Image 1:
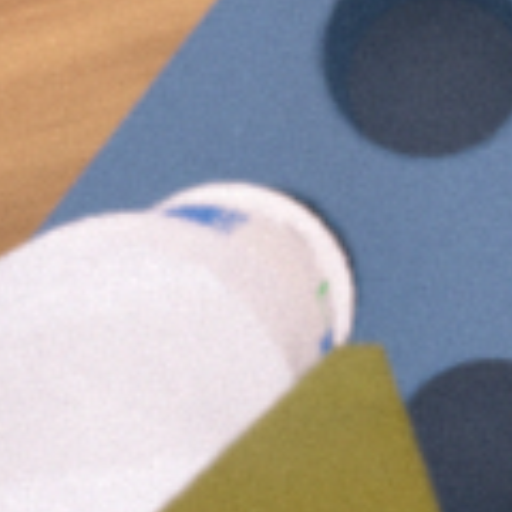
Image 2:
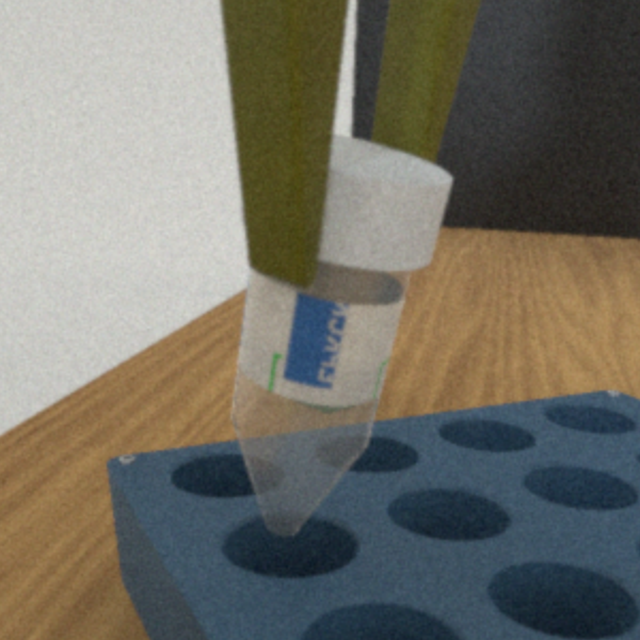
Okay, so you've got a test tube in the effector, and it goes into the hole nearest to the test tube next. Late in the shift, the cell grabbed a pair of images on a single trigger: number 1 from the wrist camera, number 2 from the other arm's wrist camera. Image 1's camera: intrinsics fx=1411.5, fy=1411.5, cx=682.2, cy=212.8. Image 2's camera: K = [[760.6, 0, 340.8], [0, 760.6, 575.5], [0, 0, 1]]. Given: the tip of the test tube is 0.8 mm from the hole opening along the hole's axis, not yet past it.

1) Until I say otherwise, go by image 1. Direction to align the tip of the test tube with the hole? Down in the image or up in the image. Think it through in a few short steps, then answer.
Tip at (275, 258), hole at (248, 291)
Gap along the axis ≈ 0.8 mm
Pushed straight in, it lands at (276, 258)
Its miss has a component of 33.1 px up in the image
Scale that way ≈ 7.2 px/mm
Offset = 33.1 / 7.2 = 4.6 mm
Answer: down
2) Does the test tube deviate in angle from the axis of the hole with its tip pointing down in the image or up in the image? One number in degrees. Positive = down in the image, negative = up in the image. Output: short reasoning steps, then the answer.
Tip at (275, 258)
50 mm back along its center line: (179, 354)
If it were straight, that would be at (194, 256)
The difference has a component of 98.4 px down in the image
At about 9.66 px/mm, that's 98.4 / 9.66 = 10.2 mm
Its back end leans asin(10.2 / 50) = 12° that way, so its tip points up in the image
Answer: -12
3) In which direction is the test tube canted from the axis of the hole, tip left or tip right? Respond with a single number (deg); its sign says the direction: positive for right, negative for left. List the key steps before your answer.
Tip at (275, 258)
50 mm back along its center line: (179, 354)
If it were straight, that would be at (194, 256)
The difference has a component of 16.0 px left
At about 9.98 px/mm, that's 16.0 / 9.98 = 1.6 mm
Its back end leans asin(1.6 / 50) = 2° that way, so its tip points right
Answer: 2
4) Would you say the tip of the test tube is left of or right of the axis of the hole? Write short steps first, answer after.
Tip at (275, 258), hole at (248, 291)
Gap along the axis ≈ 0.8 mm
Pushed straight in, it lands at (276, 258)
Its miss has a component of 27.4 px right
Scale that way ≈ 7.4 px/mm
Offset = 27.4 / 7.4 = 3.7 mm
Answer: right
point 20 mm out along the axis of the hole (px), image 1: (218, 294)
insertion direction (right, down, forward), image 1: [-0.12, 0.04, 0.99]
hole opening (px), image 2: (290, 541)
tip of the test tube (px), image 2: (281, 526)
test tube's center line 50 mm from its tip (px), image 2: (323, 307)
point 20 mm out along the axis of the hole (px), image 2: (291, 456)
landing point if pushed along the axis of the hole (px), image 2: (281, 530)
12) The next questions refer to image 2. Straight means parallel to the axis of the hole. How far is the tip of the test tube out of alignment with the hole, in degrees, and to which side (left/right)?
9 degrees, left
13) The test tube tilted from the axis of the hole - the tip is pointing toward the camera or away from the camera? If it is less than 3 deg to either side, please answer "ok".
away
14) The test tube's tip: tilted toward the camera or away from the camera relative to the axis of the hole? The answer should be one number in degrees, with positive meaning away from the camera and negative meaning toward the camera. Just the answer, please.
8
